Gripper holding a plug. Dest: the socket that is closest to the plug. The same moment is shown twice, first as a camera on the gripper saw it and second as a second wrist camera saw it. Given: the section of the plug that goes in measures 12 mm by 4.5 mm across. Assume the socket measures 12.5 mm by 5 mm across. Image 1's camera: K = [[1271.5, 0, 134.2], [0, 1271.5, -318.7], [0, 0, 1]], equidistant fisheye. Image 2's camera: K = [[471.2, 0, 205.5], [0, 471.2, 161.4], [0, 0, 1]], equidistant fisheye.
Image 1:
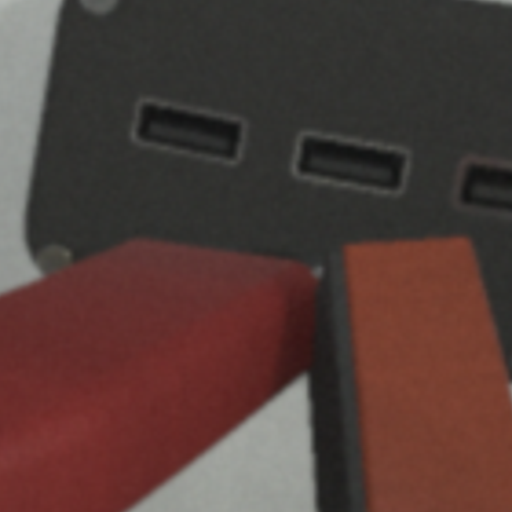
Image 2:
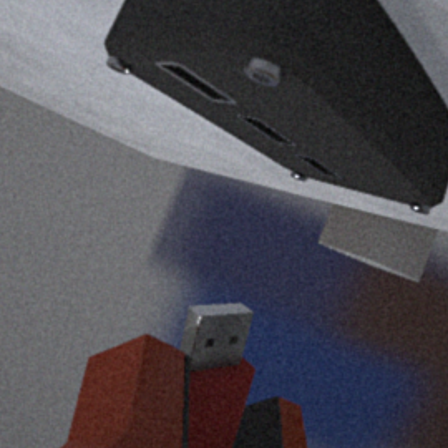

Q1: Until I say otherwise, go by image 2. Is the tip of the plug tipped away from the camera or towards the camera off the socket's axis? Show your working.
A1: If it were straight, the plug would be seen about 100° from end-on
It's seen about 113° from end-on
Its tail end leans 113 - 100 = 13° away from the camera, so its tip points towards the camera
So: Towards
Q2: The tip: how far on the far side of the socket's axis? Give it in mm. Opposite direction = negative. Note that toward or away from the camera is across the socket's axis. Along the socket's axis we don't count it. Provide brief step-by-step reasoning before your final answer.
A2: Image 2: tip at (222, 309), socket at (267, 131)
Image 1: tip at (273, 272), socket at (351, 163)
Let g be the gap along the axis, d the offset away from image 2's camera, and s the offset to the right in image 2
s ≈ 4.6 mm
In image 2 it looks 33.3 mm out along the axis: 0.98 g + 0.21 d - 0.01 s = 33.3
In image 1 it looks -4.0 mm across the axis (right is positive): -0.8 d - 0.6 s = -4.0
Solving: g = 33.7 mm, d = 1.6 mm
So: 1.6
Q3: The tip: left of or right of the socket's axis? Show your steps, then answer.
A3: Tip at (222, 309), socket at (267, 131)
Gap along the axis ≈ 33.7 mm
Pushed straight in, it lands at (290, 141)
Its miss has a component of 24.6 px right
Scale that way ≈ 5.35 px/mm
Offset = 24.6 / 5.35 = 4.6 mm
So: Right
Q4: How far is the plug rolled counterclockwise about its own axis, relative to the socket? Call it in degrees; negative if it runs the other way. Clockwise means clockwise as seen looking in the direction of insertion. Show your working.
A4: Across its tip, its midline runs from (194, 310) to (247, 307)
Matched to the socket, that would run from (197, 313) to (244, 305)
So it's rolled about 9° counterclockwise
So: 9
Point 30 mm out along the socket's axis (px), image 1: (327, 243)
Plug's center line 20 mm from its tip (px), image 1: (172, 332)
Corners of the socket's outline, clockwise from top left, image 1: (302, 133), (408, 152), (399, 192), (294, 173)
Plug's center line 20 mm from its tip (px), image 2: (200, 396)
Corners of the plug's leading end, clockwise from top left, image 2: (188, 305), (241, 302), (254, 312), (200, 316)
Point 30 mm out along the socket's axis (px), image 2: (206, 282)
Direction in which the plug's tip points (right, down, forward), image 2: [0.20, -0.97, -0.10]
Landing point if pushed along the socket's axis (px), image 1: (312, 176)
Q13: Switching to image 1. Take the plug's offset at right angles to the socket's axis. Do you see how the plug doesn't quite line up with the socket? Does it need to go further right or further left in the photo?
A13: It needs to go further right.
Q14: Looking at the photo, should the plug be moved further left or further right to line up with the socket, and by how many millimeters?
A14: Further right, 3.8 mm
